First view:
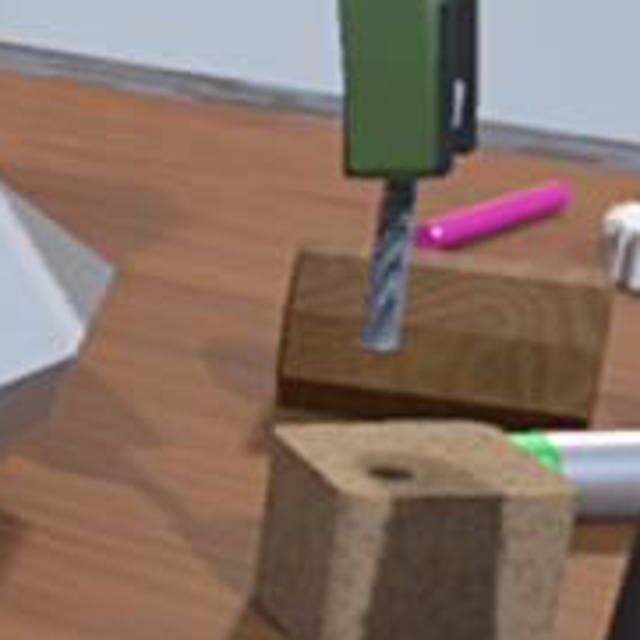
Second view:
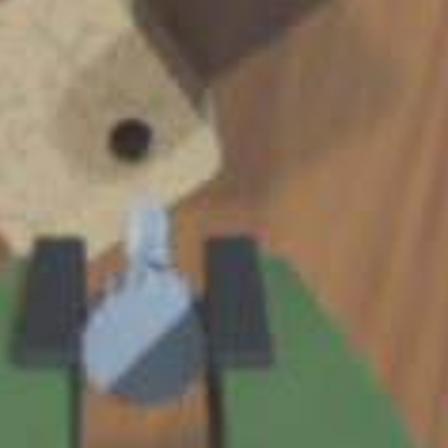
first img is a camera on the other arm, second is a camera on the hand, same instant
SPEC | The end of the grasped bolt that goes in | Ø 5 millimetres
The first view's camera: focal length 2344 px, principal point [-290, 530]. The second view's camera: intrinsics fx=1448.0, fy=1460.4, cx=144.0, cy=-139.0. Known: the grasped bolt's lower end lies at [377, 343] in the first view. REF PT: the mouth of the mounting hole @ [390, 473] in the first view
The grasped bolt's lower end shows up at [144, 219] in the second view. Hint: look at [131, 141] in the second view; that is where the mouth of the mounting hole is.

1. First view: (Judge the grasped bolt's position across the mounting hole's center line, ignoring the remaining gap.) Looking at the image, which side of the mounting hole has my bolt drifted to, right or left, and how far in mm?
Left, 4.2 mm
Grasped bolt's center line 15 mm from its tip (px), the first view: [393, 234]
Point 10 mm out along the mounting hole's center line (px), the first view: [401, 403]
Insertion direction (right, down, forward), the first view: [-0.04, 0.93, 0.36]
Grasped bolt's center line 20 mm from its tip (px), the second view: [144, 285]
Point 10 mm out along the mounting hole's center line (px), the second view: [131, 164]
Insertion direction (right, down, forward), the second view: [0.00, -0.10, 1.00]
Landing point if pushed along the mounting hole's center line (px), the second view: [144, 171]
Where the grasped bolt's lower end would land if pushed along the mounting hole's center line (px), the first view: [358, 471]
